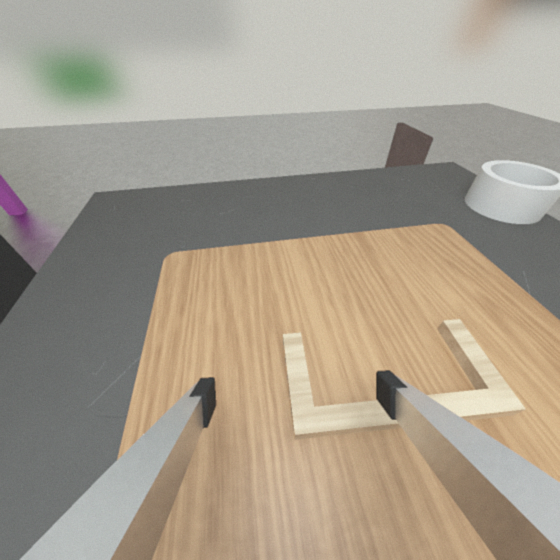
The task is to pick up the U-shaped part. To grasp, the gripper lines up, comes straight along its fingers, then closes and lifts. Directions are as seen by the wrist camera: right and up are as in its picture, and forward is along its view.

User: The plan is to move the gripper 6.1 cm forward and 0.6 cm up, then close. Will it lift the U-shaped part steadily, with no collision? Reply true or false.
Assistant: true

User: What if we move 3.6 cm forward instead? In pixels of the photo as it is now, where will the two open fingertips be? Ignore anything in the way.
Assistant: (229, 367) and (355, 362)
